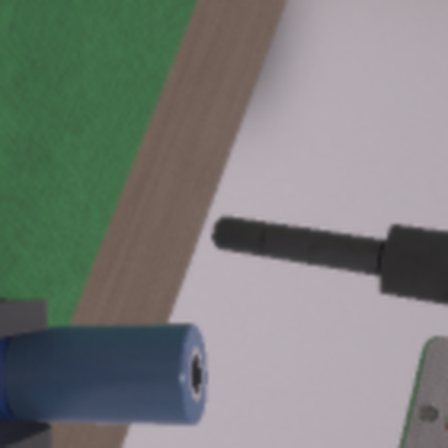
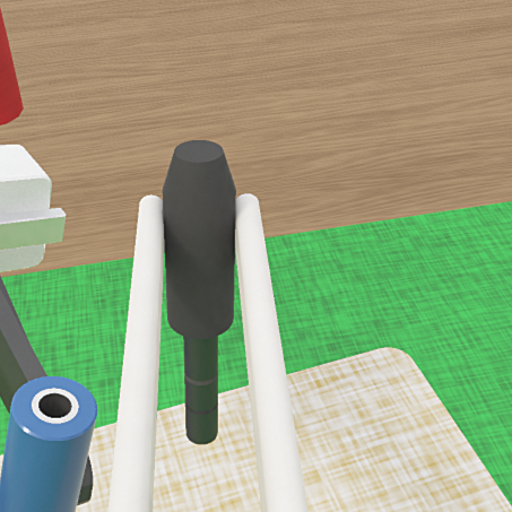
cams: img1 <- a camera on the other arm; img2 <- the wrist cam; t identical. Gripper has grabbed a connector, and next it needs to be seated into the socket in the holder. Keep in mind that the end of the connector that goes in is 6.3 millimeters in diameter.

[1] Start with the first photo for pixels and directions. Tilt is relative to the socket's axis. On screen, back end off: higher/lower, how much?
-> Lower, 12.2°

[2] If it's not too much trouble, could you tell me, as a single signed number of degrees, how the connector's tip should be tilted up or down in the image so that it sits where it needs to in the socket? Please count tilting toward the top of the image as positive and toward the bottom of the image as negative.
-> -12.2°

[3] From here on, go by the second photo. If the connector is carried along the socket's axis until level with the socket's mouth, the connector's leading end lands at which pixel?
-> [201, 437]

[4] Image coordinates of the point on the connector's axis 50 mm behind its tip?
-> [199, 222]

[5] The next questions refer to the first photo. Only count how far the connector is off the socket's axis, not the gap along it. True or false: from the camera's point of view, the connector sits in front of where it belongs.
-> False

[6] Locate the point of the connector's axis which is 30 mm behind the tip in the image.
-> [387, 258]

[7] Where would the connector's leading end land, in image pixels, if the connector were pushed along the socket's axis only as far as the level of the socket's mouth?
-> [212, 231]

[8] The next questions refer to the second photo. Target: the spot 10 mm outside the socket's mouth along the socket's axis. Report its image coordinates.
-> [62, 367]

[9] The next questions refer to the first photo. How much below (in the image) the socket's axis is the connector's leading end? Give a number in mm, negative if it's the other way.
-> -25

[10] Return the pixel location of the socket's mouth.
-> [196, 374]

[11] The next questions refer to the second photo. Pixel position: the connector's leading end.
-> [201, 435]

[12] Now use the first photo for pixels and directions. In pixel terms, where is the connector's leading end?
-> [216, 231]

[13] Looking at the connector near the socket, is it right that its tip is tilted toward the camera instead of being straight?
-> No

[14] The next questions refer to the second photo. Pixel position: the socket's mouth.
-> [55, 405]

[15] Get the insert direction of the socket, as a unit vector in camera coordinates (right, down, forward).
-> [-0.22, 0.86, 0.46]

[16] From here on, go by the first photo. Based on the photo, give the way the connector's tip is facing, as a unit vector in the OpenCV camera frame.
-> [-0.87, -0.16, 0.47]

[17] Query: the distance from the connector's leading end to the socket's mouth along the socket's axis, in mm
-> 1 mm

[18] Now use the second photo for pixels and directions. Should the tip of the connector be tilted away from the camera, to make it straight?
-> No

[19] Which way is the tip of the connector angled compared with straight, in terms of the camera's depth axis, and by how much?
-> Away from the camera, 2.5°
